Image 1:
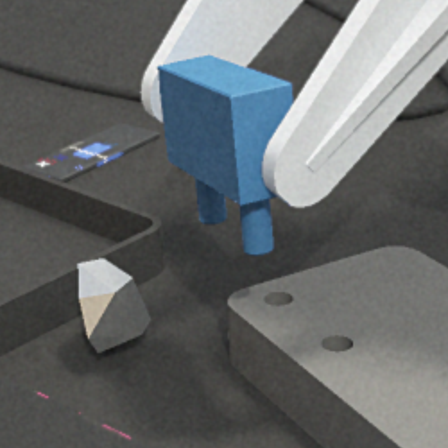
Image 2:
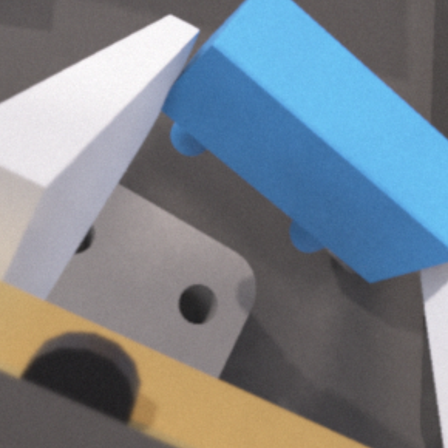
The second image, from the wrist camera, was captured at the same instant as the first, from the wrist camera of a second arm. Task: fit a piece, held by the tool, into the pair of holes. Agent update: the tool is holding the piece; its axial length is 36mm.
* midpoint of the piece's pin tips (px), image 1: (235, 235)
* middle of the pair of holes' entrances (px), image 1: (306, 320)
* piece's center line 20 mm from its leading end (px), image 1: (226, 149)
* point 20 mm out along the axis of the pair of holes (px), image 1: (308, 244)
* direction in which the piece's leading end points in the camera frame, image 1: [0.13, 0.87, 0.48]
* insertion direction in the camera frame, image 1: [0.06, 0.82, 0.57]
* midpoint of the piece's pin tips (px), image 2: (247, 186)
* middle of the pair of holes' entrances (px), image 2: (137, 269)
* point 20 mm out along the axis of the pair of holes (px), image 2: (161, 243)
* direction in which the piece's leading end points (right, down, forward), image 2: [-0.49, 0.33, 0.81]
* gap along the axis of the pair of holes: 23.1 mm
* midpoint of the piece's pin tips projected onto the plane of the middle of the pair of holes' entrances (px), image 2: (210, 222)
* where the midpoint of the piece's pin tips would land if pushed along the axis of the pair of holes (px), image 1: (237, 323)
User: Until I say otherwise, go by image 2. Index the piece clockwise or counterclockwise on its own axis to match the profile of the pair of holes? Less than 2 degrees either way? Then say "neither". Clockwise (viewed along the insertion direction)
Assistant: counterclockwise
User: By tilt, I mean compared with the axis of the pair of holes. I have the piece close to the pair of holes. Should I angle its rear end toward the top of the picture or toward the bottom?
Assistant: Top
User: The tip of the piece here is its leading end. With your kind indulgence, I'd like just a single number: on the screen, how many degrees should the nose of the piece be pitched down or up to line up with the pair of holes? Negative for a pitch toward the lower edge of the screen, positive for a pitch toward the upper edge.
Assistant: -2°
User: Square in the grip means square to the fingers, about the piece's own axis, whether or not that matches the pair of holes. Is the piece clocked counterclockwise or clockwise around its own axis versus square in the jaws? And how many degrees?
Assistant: 10 degrees clockwise
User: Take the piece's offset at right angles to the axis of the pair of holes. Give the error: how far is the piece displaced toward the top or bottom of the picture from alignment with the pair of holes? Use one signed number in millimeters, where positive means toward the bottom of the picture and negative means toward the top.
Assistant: -10.2 mm
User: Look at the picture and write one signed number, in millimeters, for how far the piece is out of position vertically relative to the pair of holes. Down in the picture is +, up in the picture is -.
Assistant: -10.2 mm
